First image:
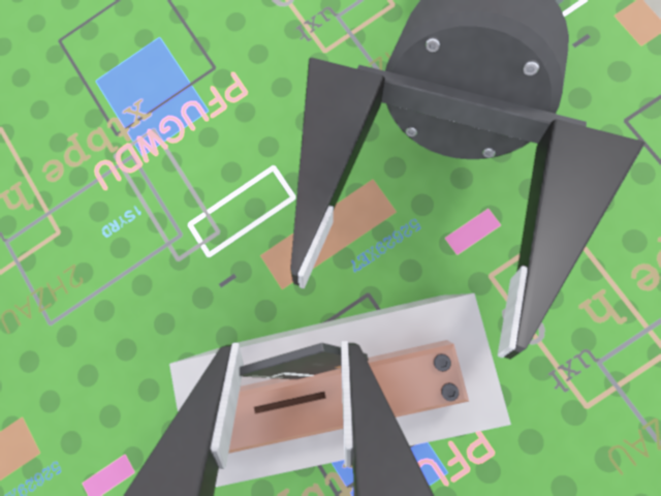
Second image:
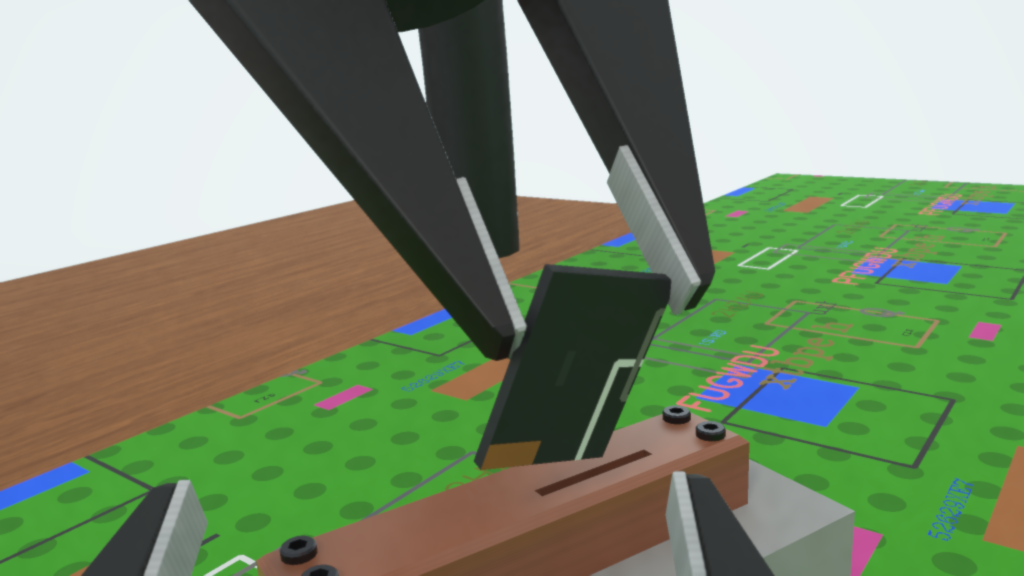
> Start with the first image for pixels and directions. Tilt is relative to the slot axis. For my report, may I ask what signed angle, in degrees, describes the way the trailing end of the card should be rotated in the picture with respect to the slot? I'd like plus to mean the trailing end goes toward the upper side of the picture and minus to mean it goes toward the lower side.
-10.9°

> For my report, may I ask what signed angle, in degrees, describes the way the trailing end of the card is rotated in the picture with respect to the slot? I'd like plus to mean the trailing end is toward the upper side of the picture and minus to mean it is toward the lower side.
+10.9°

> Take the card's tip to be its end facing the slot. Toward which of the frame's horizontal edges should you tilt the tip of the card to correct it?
Toward the top edge

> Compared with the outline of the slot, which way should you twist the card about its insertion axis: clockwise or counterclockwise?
Twist it clockwise.

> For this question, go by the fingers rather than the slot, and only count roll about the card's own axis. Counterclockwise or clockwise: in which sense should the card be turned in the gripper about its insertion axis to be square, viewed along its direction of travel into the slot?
Clockwise

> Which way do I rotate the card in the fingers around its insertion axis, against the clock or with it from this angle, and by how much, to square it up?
With the clock, 11.3°

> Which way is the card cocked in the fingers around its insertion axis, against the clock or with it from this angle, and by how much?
Against the clock, 11.3°

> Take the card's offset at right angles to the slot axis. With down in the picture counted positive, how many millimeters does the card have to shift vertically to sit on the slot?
13 mm

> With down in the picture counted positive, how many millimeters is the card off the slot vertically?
-13 mm

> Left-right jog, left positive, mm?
15 mm

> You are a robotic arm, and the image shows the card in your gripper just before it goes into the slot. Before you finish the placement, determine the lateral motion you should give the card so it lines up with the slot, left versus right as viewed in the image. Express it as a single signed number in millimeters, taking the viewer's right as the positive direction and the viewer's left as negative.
-15 mm

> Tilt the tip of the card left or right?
Left

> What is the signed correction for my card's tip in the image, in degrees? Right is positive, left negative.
-18.6°

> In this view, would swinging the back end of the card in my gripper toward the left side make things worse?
Yes
